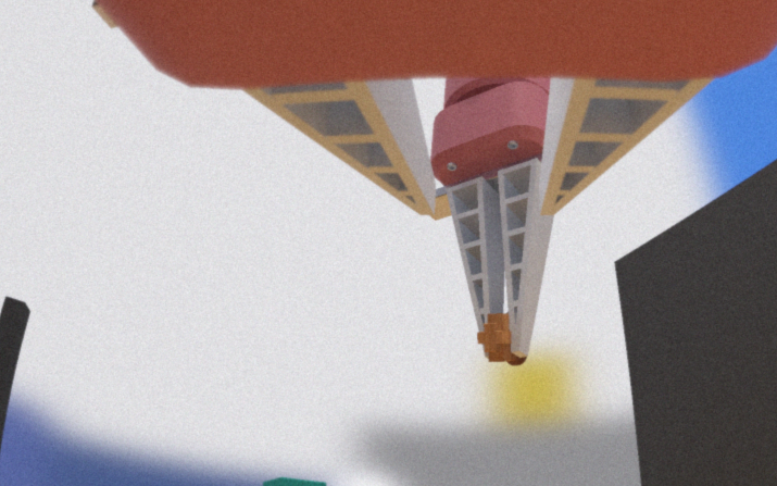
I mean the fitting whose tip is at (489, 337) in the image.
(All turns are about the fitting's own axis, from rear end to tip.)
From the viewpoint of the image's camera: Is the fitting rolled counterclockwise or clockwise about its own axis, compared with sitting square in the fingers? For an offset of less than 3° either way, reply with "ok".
clockwise
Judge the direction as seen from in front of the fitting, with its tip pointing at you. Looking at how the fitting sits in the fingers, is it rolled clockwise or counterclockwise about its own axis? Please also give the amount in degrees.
clockwise, 8°
